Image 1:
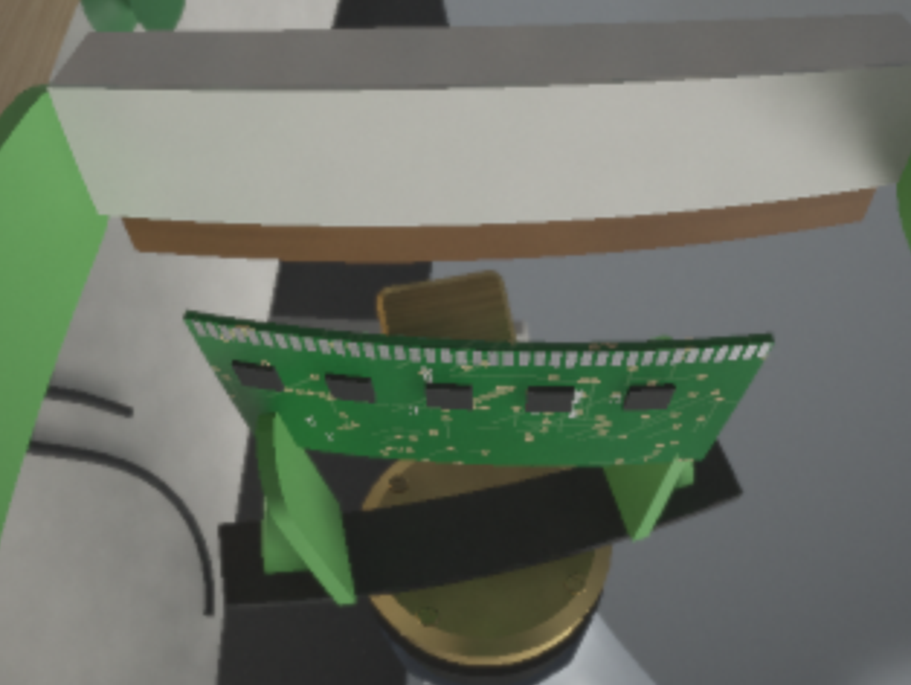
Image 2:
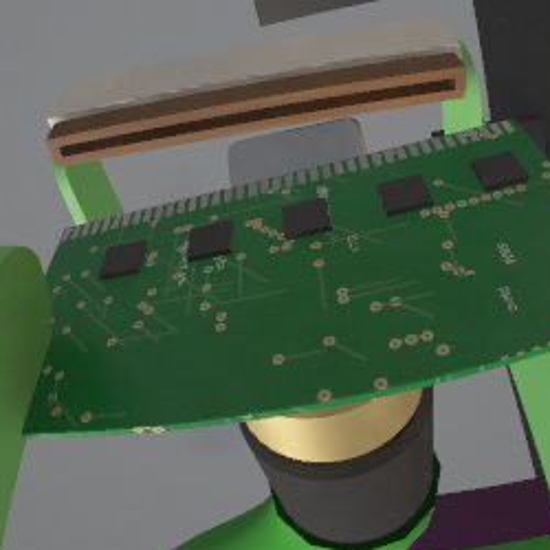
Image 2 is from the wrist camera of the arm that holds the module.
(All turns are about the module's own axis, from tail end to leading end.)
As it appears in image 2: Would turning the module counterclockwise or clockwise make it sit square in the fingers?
Clockwise
